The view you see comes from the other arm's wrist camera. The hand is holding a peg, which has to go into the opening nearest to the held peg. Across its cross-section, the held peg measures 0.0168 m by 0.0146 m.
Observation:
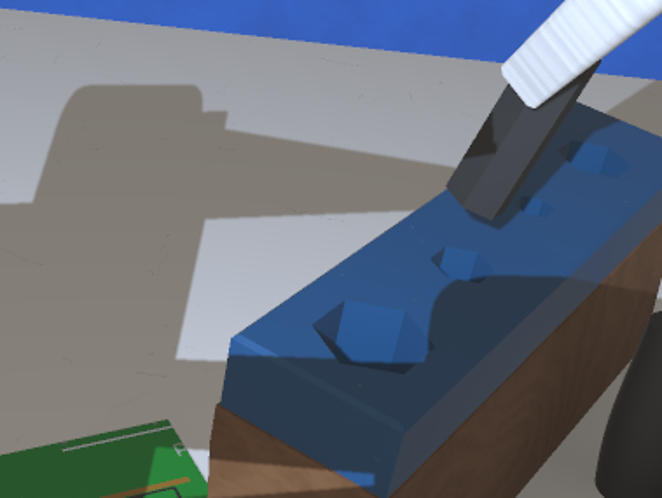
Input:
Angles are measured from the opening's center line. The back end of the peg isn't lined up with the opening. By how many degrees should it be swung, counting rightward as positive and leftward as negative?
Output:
-15°
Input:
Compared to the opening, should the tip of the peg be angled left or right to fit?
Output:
Right.
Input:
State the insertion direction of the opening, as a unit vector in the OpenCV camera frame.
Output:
[-0.19, 0.81, 0.56]
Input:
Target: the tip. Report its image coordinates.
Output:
[474, 199]
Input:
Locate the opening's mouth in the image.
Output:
[462, 264]
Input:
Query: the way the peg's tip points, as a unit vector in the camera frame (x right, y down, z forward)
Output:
[-0.45, 0.74, 0.50]
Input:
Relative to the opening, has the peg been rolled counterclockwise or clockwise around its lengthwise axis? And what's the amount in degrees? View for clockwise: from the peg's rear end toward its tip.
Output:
Counterclockwise, 2°
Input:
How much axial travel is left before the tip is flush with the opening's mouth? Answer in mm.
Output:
19.1 mm
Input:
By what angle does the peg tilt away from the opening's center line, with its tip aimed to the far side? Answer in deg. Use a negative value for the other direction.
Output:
-4
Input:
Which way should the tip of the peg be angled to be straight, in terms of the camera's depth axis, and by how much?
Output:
Away from the camera, 4°
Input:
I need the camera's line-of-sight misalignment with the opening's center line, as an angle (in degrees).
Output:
59°
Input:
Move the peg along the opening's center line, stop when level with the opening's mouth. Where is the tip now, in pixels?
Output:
[457, 262]
